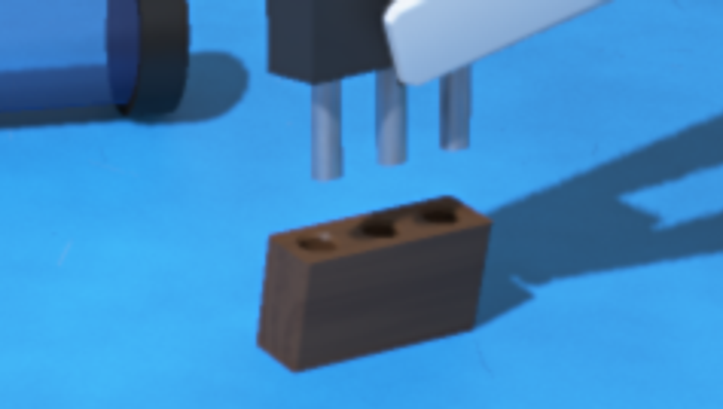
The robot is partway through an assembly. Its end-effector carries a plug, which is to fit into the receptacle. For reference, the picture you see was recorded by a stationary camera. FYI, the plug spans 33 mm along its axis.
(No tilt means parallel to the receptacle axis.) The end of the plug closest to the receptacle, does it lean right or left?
It leans right.
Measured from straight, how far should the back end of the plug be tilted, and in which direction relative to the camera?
8°, toward the camera
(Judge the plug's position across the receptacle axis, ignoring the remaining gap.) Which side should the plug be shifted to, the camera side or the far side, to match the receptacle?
The far side, 6 mm.
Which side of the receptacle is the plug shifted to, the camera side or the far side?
The camera side, 6 mm.
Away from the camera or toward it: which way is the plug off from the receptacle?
toward
